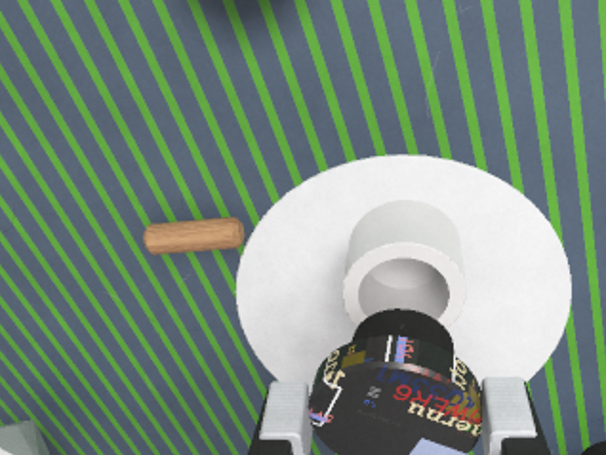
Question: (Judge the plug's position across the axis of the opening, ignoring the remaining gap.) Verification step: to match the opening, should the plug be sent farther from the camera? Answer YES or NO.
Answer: YES

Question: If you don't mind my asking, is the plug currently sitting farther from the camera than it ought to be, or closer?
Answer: closer

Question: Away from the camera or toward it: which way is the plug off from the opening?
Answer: toward

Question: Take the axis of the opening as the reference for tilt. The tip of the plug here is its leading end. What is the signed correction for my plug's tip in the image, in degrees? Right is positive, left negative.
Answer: -4.6°

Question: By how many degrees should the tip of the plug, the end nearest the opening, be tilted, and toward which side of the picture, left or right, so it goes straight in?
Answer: 4.6° to the left

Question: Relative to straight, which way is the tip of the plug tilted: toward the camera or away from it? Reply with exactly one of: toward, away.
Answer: toward
